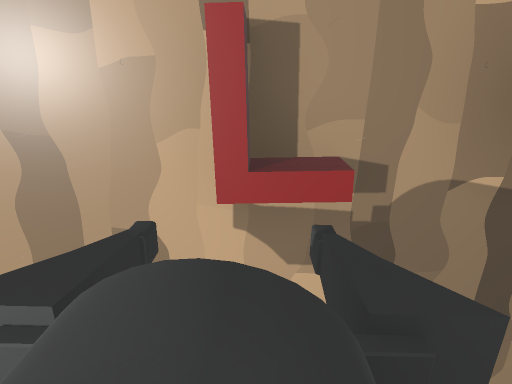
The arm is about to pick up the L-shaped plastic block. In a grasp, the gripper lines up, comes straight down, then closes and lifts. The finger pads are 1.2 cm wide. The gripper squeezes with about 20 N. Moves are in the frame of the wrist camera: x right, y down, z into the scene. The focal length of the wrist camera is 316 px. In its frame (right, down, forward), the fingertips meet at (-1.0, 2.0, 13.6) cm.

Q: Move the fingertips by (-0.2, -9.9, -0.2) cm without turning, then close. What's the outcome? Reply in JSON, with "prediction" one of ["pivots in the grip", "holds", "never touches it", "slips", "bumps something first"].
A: {"prediction": "holds"}

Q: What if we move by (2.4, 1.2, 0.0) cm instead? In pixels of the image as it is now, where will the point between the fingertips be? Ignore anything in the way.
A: (289, 267)

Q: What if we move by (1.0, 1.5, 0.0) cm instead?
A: (256, 273)
